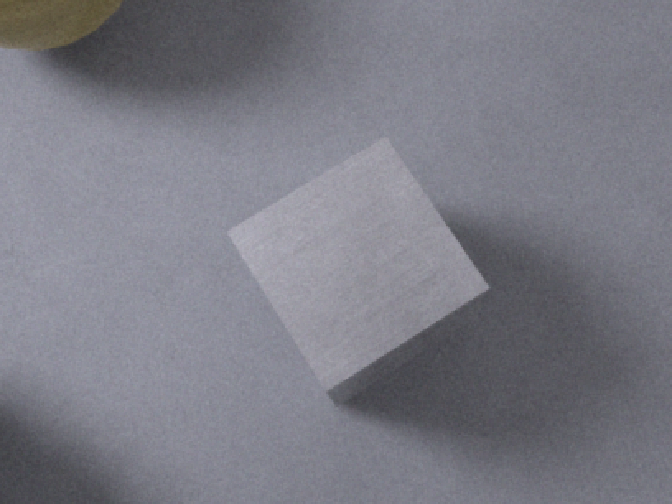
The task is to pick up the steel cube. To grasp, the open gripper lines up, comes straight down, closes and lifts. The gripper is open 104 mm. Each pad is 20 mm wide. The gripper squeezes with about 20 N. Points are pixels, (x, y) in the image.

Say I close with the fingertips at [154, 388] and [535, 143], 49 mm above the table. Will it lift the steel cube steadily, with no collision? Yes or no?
No
